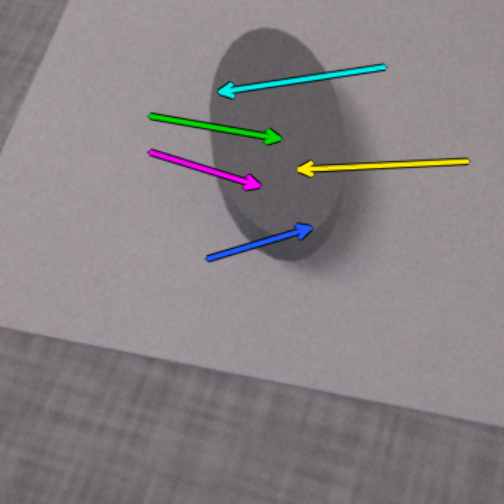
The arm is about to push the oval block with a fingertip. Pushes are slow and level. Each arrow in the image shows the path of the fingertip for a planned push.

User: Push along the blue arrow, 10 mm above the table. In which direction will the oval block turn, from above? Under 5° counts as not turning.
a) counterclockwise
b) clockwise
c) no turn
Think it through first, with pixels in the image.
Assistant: The push goes from (208, 258) to (309, 228).
In the image, it goes mostly right.
The center of mass is at (277, 138).
The push's line passes below the center of mass.
Pushing right, below the center of mass, turns it counterclockwise.
Answer: a
